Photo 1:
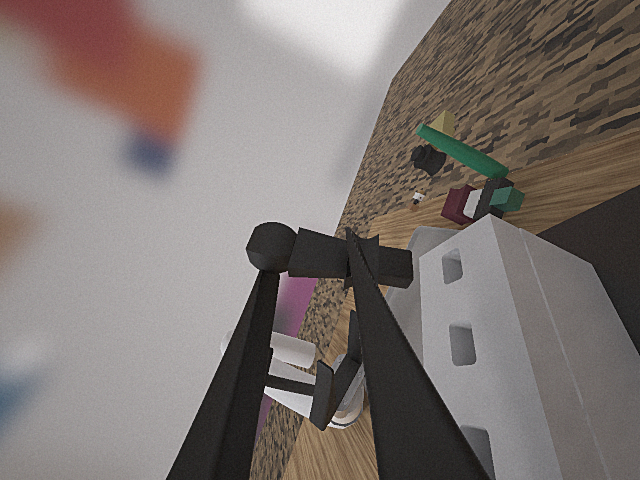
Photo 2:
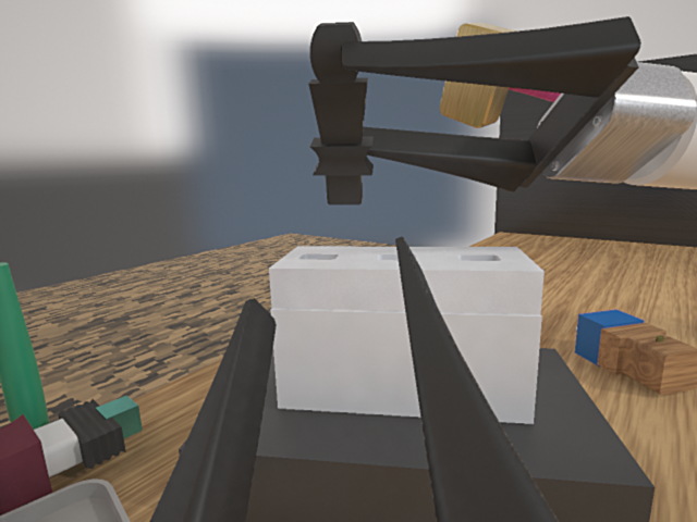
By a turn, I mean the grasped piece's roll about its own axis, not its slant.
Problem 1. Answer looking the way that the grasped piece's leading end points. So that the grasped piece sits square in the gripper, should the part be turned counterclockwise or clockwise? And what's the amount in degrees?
25° counterclockwise
